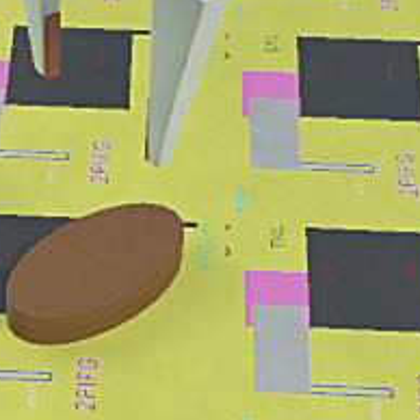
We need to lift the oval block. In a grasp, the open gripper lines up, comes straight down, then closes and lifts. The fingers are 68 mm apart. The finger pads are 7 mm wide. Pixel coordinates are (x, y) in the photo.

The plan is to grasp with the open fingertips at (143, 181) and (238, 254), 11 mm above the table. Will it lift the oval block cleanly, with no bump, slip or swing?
No
